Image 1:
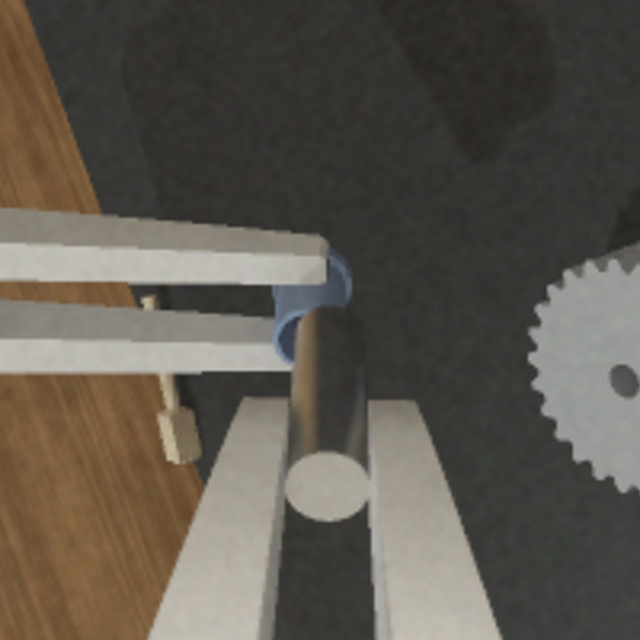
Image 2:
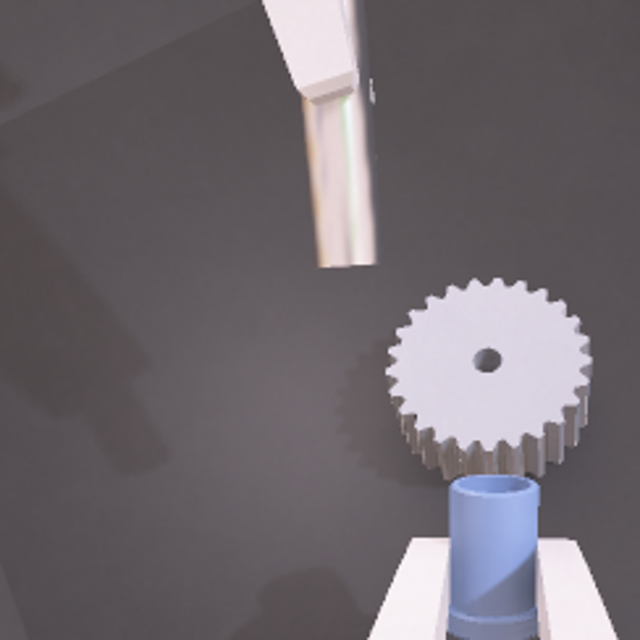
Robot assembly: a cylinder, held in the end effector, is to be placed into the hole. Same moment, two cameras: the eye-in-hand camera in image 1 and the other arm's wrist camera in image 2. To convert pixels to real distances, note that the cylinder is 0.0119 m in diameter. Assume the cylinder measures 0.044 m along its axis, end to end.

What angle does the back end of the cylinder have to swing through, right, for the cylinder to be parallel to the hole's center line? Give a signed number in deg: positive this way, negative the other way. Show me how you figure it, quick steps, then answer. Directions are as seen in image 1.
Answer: Leading end at (329, 335)
30 mm back along its center line: (328, 432)
If it were straight, that would be at (327, 441)
The difference has a component of 0.3 px right
At about 6.62 px/mm, that's 0.3 / 6.62 = 0.0 mm
Its back end leans asin(0.0 / 30) = 0° that way
Answer: 0
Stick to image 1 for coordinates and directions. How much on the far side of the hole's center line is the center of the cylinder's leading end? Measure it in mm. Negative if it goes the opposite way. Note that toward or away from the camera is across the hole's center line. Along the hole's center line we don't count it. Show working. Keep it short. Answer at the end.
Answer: Image 1: leading end at (329, 335), hole at (309, 340)
Image 2: leading end at (349, 266), hole at (494, 483)
Let g be the gap along the axis, d the offset away from image 1's camera, and s the offset to the right in image 1
s ≈ 4.0 mm
In image 1 it looks -1.2 mm out along the axis: 0.54 g + 0.84 d - 0.01 s = -1.2
In image 2 it looks 38.3 mm out along the axis: 0.97 g - 0.01 d + 0.23 s = 38.3
Solving: g = 38.3 mm, d = -26.0 mm
Answer: -26.0
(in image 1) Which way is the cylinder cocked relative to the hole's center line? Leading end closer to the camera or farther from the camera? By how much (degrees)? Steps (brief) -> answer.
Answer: Leading end at (329, 335)
30 mm back along its center line: (328, 432)
If it were straight, that would be at (327, 441)
The difference has a component of 9.2 px closer to the camera
At about 5.23 px/mm, that's 9.2 / 5.23 = 1.8 mm
Its back end leans asin(1.8 / 30) = 3° that way, so its leading end points farther from the camera
Answer: 3 degrees farther
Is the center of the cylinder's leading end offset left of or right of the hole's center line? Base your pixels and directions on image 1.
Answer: right
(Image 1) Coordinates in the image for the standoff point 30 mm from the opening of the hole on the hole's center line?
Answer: (304, 424)
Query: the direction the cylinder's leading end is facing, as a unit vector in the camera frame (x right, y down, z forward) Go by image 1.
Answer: [0.08, -0.50, 0.86]
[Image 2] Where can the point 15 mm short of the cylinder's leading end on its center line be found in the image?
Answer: (342, 177)
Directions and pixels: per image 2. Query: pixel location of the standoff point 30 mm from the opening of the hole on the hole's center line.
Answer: (496, 314)
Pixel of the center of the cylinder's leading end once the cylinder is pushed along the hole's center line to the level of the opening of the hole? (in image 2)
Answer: (355, 476)
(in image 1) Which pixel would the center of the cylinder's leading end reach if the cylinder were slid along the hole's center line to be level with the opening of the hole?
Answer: (332, 233)
